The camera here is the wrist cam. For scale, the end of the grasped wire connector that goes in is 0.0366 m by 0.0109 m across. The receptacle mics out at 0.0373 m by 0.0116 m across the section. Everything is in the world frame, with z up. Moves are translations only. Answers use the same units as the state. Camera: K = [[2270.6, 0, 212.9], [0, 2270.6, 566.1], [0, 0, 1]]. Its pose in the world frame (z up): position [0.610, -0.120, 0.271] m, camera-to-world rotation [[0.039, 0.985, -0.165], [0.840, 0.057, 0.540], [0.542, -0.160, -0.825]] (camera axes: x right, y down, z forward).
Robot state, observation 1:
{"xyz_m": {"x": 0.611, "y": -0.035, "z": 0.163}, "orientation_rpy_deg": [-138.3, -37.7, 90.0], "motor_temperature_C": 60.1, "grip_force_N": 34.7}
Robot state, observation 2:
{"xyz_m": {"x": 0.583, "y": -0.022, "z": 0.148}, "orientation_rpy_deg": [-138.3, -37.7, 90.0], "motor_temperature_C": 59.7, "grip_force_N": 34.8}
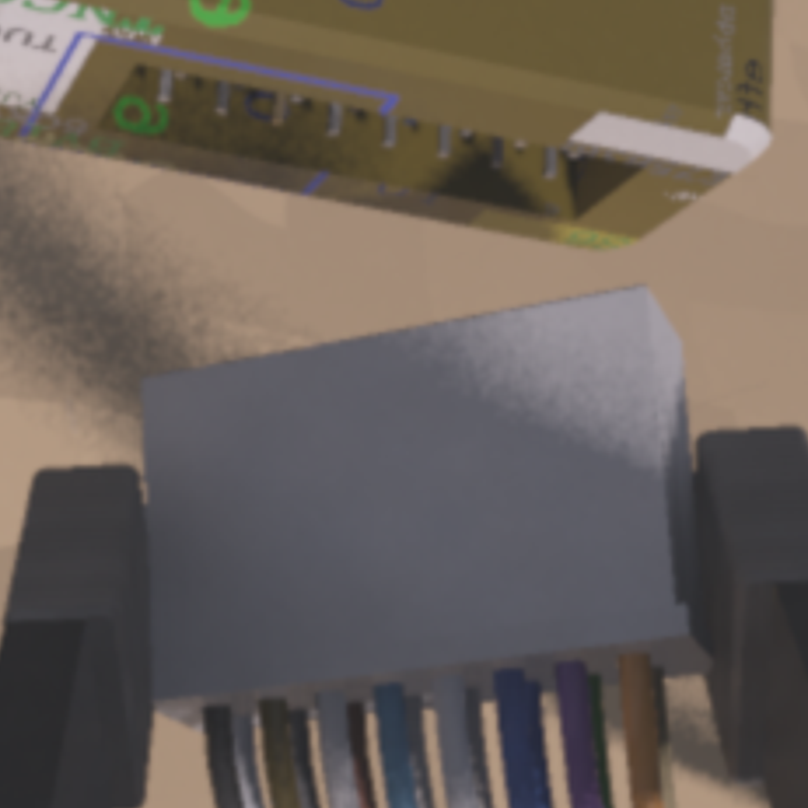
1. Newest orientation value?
[-138.3, -37.7, 90.0]
